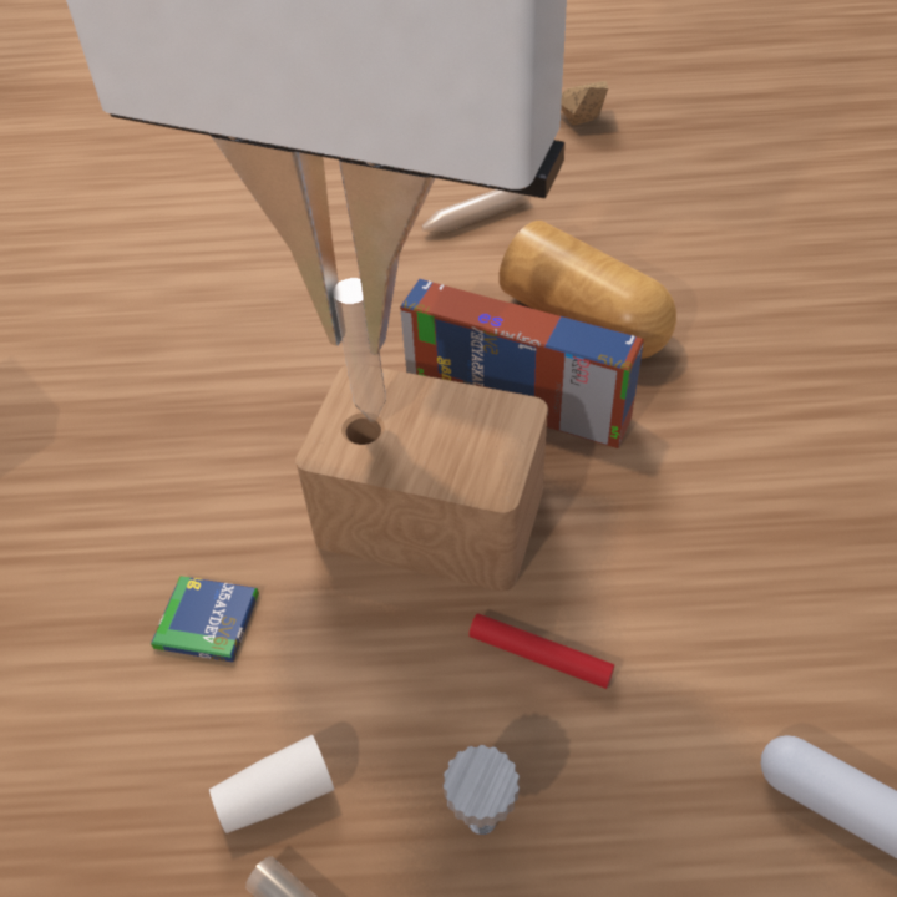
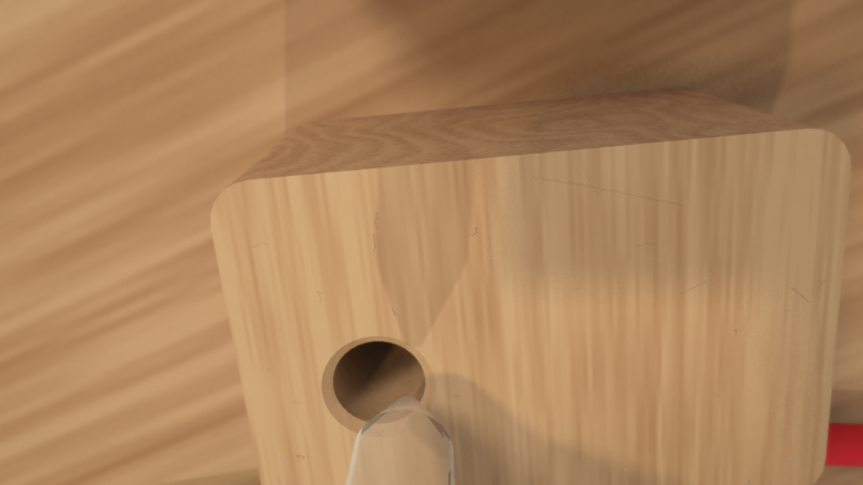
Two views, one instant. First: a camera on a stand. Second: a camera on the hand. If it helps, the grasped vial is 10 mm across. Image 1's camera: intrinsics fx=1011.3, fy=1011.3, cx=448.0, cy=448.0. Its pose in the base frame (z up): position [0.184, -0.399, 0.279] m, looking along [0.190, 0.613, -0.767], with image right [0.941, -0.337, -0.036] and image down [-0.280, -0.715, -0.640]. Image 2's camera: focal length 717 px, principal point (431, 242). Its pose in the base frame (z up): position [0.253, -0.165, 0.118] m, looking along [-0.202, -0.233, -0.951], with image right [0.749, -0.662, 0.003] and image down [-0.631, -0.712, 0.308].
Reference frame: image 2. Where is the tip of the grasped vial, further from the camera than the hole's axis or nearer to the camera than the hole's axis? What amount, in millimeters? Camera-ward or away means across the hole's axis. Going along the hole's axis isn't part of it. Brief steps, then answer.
Image 2: tip at (408, 405), hole at (378, 388)
Image 1: tip at (373, 418), hole at (363, 428)
Let g be the gap along the axis, d the offset away from image 2's camera, and s the offset to the right in image 2
s ≈ 3.6 mm
In image 2 it looks 1.5 mm out along the axis: 0.5 g + 0.87 d - 0.04 s = 1.5
In image 1 it looks 2.5 mm out along the axis: 0.66 g - 0.6 d - 0.45 s = 2.5
Solving: g = 5.2 mm, d = -1.1 mm
Answer: nearer, 1.1 mm

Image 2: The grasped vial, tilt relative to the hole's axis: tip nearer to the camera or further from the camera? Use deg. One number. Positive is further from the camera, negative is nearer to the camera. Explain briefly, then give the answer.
If it were straight, the grasped vial would be seen about 31° from end-on
It's seen about 31° from end-on
Its tail end leans 31 - 31 = 0°
Answer: 0

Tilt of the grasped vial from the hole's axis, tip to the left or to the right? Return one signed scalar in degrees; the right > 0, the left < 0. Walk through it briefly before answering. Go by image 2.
Tip at (408, 405)
10 mm back along its center line: (403, 459)
If it were straight, that would be at (405, 459)
The difference has a component of 2.1 px to the left
At about 10.2 px/mm, that's 2.1 / 10.2 = 0.2 mm
Its tail end leans asin(0.2 / 10) = 1° that way, so its tip points to the right
Answer: +1

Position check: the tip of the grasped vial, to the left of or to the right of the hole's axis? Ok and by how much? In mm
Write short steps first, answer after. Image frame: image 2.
Tip at (408, 405), hole at (378, 388)
Gap along the axis ≈ 5.3 mm
Pushed straight in, it lands at (409, 382)
Its miss has a component of 30.2 px to the right
Scale that way ≈ 8.45 px/mm
Offset = 30.2 / 8.45 = 3.6 mm
Answer: right, 3.6 mm
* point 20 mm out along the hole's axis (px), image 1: (356, 384)
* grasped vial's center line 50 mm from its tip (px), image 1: (352, 294)
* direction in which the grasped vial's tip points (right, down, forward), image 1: [0.06, 0.64, 0.76]
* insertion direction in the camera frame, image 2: [0.00, -0.31, 0.95]
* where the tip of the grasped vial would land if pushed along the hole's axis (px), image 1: (374, 430)

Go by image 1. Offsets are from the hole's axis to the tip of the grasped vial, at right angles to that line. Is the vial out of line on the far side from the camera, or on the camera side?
On the camera side, 1.3 mm.

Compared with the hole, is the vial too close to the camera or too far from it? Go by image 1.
Too close
